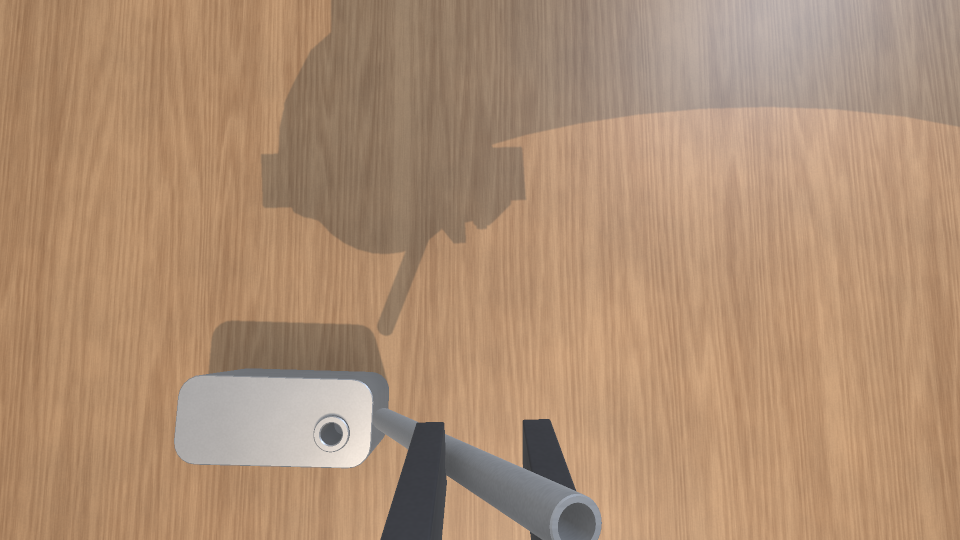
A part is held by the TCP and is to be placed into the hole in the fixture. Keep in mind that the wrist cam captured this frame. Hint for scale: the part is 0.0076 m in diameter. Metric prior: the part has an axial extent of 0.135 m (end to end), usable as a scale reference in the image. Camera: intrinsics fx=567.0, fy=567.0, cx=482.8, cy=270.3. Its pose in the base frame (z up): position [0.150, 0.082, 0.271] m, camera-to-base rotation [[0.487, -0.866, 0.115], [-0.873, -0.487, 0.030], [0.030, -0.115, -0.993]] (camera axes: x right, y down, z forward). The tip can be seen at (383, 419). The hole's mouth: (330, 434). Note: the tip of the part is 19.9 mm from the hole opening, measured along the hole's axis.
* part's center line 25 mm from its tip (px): (398, 427)
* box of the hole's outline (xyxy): [320, 423, 341, 445]
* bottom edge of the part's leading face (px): (383, 430)
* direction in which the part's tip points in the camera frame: [-0.35, 0.14, 0.93]
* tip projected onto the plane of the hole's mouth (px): (391, 411)
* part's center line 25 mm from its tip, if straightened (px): (371, 431)

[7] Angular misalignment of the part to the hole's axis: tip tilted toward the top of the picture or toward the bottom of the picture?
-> down

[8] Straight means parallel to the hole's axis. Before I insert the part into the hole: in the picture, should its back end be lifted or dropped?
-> Dropped

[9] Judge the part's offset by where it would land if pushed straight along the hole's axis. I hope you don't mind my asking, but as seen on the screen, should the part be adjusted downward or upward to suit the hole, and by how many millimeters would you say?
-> Downward, 8.3 mm

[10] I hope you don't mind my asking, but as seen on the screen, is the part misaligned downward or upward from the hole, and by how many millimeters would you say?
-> Upward, 8.3 mm

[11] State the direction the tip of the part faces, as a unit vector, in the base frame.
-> [-0.18, 0.26, -0.95]

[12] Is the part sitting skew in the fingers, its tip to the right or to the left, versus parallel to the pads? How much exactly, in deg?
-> 20.1° left

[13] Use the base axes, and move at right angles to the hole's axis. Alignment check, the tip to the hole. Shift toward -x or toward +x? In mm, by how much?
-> 18.3 mm -x

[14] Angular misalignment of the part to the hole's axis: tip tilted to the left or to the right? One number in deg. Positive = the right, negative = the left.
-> -18.6

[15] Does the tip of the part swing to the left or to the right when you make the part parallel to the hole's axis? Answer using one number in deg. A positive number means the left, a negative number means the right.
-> -18.6

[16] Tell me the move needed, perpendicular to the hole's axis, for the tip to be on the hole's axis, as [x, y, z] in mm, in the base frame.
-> [-18.3, 15.7, 0.0]

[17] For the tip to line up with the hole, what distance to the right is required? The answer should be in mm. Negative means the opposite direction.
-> -22.6

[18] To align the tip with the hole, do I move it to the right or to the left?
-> left

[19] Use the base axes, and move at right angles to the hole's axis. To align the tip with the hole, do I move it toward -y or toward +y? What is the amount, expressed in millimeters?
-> 15.7 mm +y
